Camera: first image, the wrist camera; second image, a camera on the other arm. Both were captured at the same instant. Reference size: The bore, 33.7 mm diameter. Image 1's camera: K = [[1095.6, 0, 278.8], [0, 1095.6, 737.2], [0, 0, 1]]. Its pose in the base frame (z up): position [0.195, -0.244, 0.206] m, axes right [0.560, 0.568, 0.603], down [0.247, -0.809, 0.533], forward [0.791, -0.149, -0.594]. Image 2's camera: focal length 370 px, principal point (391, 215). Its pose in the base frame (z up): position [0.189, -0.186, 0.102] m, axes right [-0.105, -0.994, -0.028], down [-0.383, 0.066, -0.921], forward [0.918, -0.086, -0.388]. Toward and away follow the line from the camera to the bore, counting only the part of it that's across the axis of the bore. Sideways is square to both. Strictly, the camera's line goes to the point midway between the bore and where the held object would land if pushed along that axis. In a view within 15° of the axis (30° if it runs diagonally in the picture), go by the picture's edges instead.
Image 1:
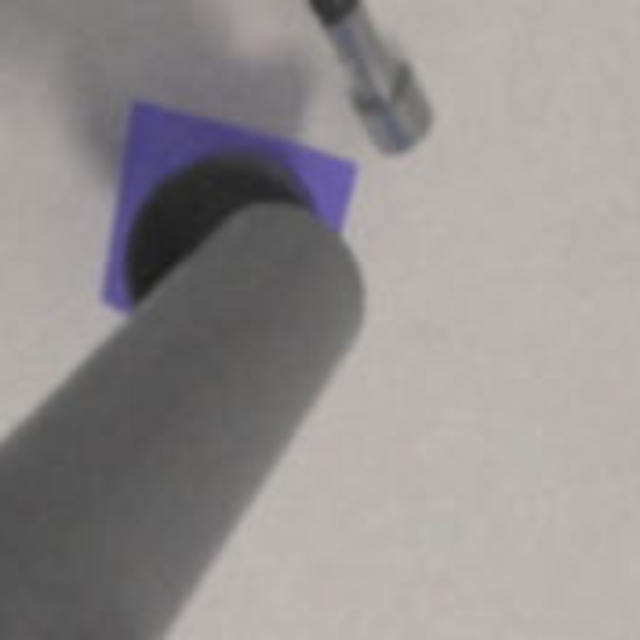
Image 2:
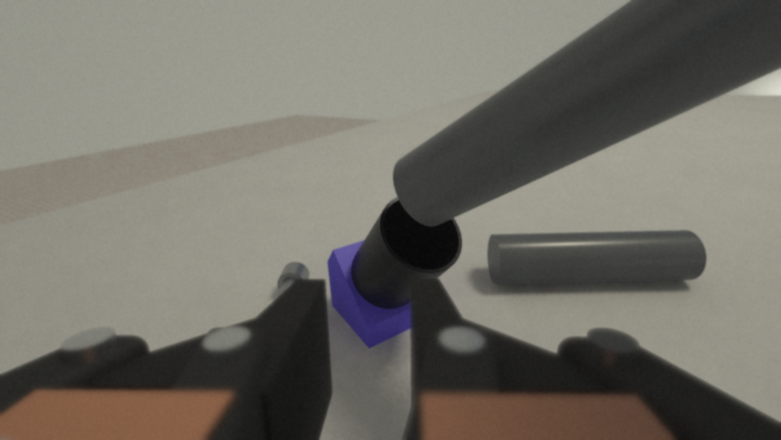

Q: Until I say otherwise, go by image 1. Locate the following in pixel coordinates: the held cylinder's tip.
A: (281, 295)
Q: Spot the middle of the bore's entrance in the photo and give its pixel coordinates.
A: (223, 274)
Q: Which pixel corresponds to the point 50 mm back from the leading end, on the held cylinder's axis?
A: (169, 435)
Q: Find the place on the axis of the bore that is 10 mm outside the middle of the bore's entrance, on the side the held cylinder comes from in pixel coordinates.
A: (219, 282)
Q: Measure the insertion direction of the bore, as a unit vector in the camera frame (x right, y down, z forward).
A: [0.03, -0.51, 0.86]
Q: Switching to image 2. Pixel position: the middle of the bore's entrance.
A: (422, 231)
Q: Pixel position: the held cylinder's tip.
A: (421, 190)
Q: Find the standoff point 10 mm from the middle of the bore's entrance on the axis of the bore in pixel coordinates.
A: (432, 219)
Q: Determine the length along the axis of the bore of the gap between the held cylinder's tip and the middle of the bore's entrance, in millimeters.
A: 15 mm
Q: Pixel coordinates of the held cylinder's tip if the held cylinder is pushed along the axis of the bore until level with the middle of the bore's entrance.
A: (407, 210)
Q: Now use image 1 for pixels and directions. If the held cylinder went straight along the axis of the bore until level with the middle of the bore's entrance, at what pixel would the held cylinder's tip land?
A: (284, 282)
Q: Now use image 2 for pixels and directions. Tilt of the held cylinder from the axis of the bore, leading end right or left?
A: left
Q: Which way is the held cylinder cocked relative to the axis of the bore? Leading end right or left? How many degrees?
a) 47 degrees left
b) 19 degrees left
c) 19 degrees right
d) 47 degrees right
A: b
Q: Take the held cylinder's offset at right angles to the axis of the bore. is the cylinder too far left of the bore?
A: yes
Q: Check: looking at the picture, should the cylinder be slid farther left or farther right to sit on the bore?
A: Farther right
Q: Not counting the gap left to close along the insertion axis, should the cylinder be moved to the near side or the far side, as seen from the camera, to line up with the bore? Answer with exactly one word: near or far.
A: near
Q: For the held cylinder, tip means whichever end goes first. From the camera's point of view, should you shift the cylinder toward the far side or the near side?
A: The near side
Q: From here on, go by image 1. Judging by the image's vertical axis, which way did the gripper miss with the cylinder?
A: Down
